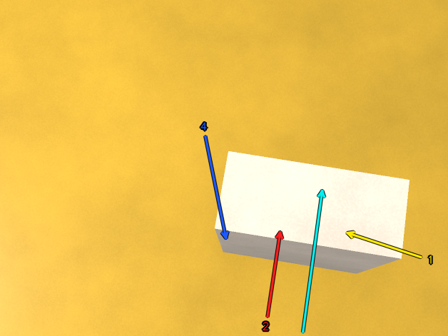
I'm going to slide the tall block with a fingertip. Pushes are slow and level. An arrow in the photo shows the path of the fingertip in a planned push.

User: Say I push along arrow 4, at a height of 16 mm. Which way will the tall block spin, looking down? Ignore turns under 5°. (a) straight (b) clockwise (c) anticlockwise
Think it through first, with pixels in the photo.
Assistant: The push goes from [205, 136] to [225, 237].
In the photo, it goes mostly down.
The center of mass is at [301, 221]. Projected to the push's height, it's at [296, 229].
The push's line passes left of the center of mass.
Pushing down, left of the center of mass, turns it counterclockwise.
Answer: c
